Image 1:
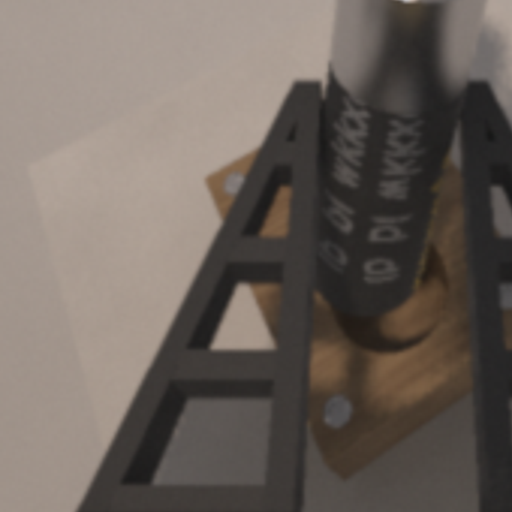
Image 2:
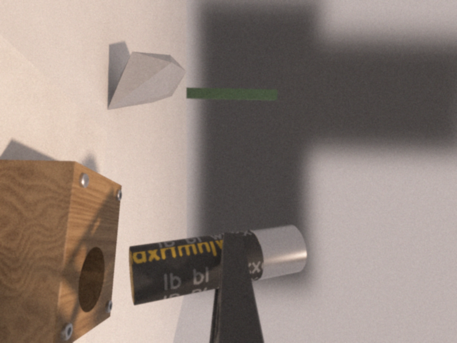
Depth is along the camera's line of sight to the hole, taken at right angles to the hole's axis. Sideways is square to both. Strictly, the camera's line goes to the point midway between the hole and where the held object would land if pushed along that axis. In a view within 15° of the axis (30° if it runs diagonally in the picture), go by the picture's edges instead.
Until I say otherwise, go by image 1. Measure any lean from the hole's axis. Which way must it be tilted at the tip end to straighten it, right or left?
right
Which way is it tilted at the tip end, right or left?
left
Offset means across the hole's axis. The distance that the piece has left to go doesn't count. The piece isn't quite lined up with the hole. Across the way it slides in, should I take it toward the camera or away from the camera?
toward
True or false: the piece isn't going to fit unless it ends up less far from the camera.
True
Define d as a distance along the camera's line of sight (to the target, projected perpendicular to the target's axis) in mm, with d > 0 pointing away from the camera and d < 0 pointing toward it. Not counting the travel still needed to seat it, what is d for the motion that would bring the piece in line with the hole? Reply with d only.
-1.2
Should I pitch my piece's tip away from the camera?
Yes.
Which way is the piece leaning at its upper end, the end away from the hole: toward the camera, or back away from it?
Back away from it
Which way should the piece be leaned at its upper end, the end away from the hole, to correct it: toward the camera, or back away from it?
Toward the camera
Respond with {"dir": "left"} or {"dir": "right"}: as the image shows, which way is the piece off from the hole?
{"dir": "left"}
